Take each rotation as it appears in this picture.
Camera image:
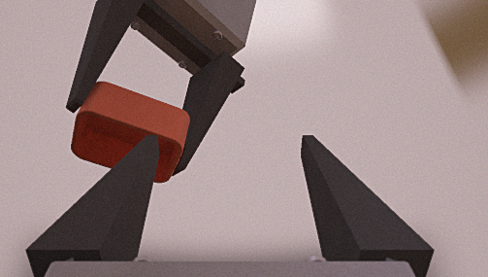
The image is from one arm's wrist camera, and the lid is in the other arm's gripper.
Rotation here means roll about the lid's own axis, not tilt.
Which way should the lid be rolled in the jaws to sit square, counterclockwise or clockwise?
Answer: clockwise
